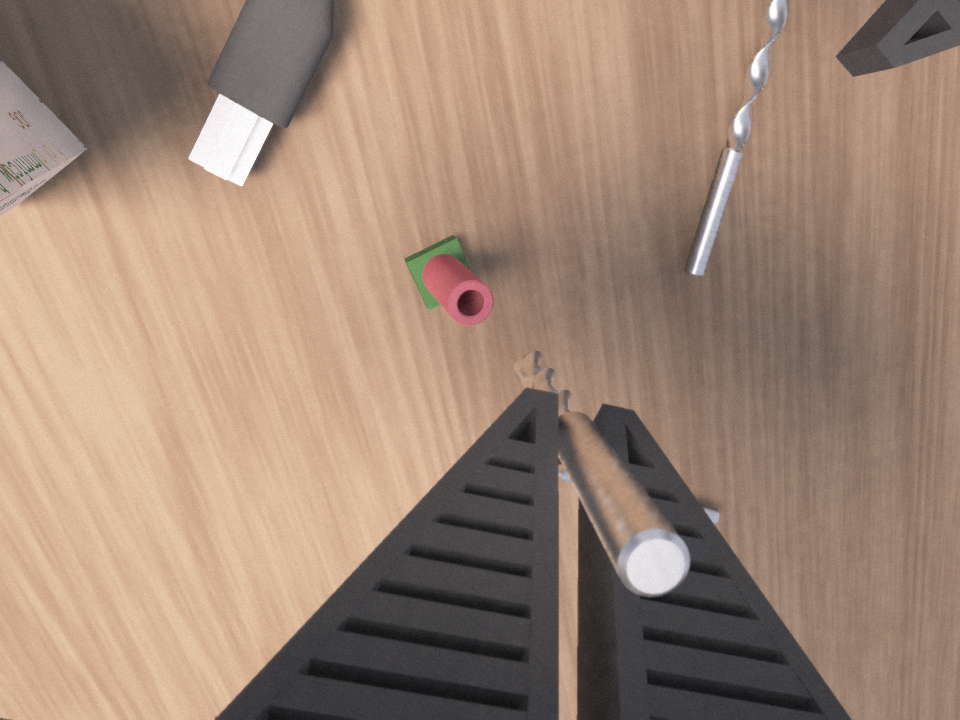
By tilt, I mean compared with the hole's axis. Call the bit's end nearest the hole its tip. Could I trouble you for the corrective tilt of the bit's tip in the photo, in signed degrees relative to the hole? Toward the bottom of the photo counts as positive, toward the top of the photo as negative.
-10°

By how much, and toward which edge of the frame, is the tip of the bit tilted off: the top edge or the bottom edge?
10° toward the bottom edge

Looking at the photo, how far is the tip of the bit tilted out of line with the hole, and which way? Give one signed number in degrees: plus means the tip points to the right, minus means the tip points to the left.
13°

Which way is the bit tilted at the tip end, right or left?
Right

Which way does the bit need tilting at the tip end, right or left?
Left
